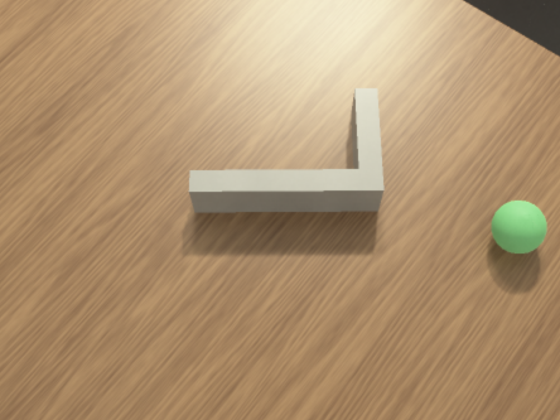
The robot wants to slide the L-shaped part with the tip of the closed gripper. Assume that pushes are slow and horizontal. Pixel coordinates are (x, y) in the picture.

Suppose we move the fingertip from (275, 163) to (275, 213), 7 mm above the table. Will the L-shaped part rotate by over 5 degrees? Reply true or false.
true
